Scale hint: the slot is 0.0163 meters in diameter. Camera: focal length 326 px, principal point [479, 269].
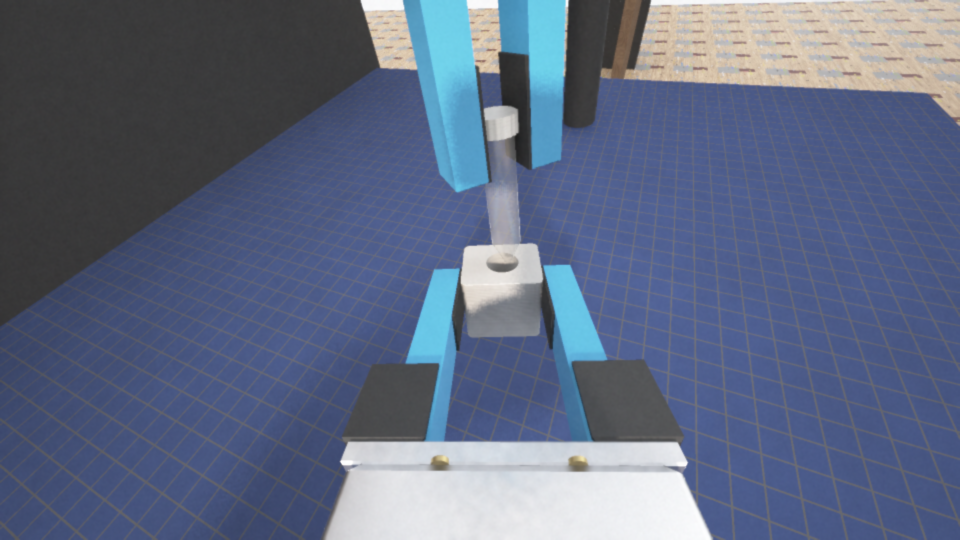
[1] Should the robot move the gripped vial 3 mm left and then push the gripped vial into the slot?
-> No. Swing the gripped vial's back end 3° right, pivoting on its tip. Then make that move, and slide it straight in.
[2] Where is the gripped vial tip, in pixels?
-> [508, 260]
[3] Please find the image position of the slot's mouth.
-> [502, 262]
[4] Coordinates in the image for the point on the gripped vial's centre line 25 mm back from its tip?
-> [504, 217]
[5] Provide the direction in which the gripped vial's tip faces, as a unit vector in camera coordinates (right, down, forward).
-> [0.13, 0.76, 0.63]
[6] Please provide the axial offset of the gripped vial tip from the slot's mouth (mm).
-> 2
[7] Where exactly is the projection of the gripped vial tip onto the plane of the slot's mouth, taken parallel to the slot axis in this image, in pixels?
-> [508, 262]
